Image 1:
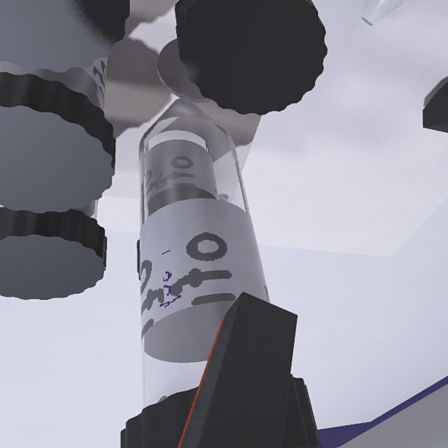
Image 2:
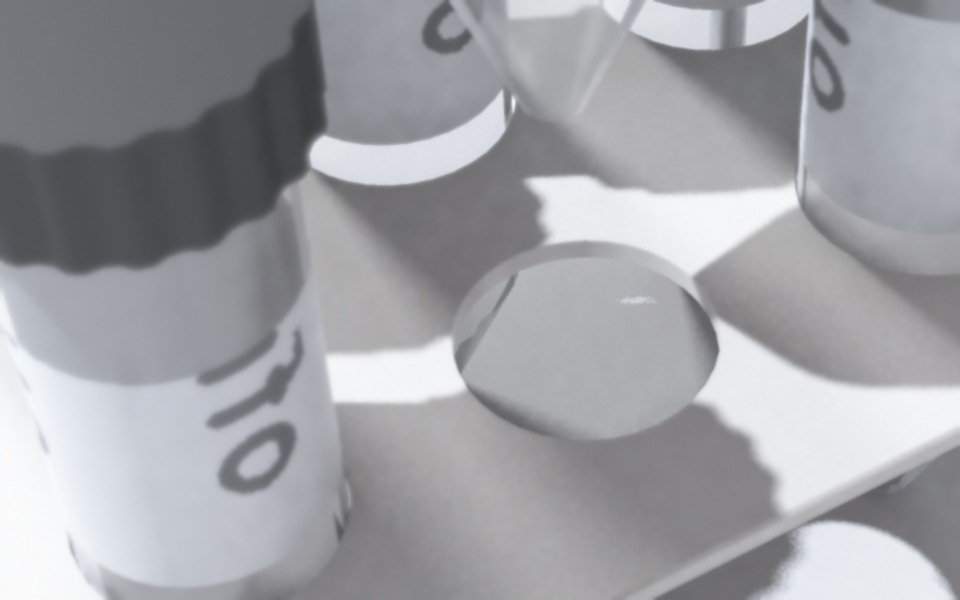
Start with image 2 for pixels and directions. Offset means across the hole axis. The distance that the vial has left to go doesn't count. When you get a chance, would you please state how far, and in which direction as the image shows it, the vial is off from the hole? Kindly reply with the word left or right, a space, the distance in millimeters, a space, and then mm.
left 2 mm

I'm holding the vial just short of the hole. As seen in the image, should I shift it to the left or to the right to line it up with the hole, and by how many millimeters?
To the right, 2 mm

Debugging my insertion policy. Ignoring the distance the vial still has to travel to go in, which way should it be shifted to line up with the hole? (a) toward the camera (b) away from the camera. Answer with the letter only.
a

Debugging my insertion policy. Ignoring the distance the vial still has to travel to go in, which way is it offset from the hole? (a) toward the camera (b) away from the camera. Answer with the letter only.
b
